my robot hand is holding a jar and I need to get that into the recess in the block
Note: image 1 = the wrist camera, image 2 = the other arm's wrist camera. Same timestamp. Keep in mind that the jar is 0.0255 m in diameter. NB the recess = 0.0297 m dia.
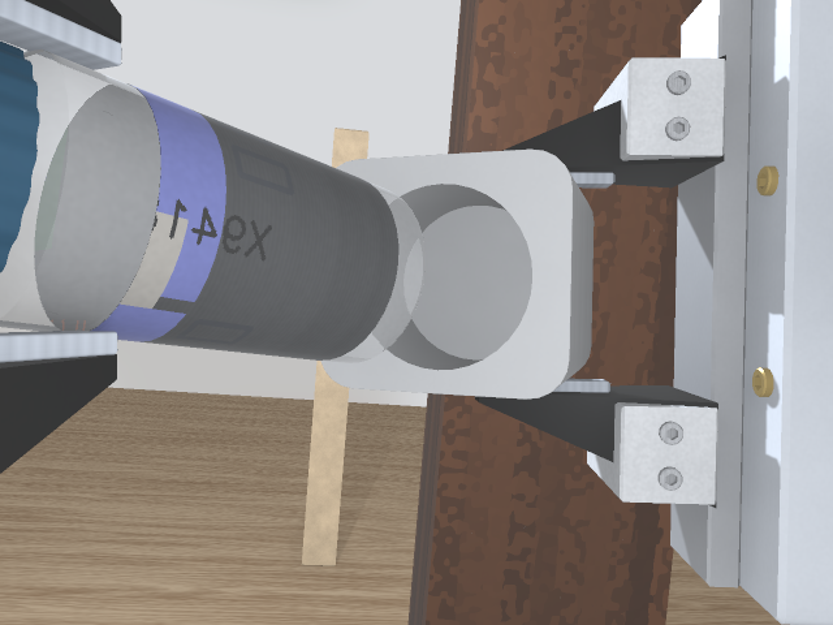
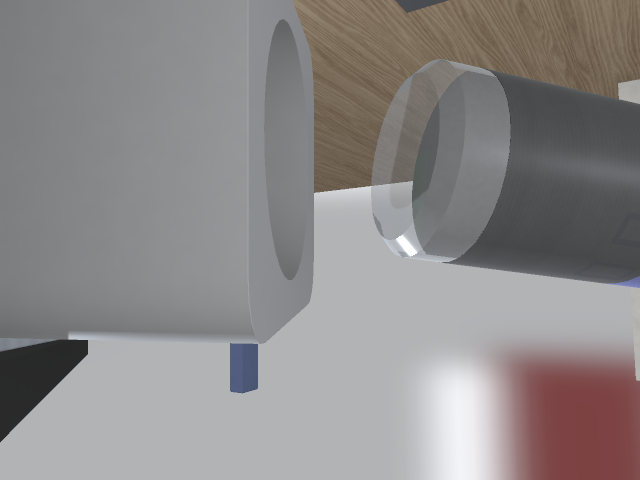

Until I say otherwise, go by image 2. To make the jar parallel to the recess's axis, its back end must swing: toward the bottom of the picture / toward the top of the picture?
up
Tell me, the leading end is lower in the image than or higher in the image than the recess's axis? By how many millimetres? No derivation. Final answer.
1 mm lower
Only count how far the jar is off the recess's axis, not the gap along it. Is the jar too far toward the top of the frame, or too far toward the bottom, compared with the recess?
Too far toward the bottom
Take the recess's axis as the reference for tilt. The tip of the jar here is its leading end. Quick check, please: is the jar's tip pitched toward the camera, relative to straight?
Yes
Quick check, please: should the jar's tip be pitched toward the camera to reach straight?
No
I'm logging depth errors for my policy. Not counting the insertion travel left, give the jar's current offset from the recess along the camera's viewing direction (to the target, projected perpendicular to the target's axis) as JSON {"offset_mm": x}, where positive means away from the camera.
{"offset_mm": 7}
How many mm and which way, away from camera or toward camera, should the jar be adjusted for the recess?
7 mm toward the camera.
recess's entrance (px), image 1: (439, 277)
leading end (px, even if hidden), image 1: (365, 276)
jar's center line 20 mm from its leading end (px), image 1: (253, 248)
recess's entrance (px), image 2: (291, 154)
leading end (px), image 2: (400, 157)
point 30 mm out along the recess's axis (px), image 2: (555, 149)
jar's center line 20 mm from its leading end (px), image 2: (534, 181)
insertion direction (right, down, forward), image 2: [-0.99, 0.00, 0.11]
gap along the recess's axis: 13 mm
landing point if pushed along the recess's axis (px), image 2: (300, 159)
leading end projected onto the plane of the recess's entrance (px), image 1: (397, 280)
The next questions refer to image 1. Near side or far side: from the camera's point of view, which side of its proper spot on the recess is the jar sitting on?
Far side
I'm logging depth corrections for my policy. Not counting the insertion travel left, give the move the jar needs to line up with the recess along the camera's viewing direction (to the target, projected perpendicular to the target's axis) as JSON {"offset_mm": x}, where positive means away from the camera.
{"offset_mm": -7}
